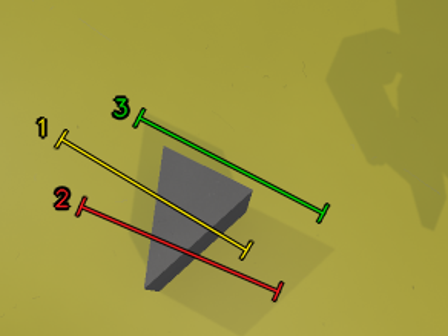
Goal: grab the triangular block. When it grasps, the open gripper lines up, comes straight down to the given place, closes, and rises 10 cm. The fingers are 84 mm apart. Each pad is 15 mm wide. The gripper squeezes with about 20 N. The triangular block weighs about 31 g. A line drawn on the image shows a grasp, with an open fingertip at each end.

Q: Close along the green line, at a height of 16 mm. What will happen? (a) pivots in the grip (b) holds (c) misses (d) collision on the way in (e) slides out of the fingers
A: c
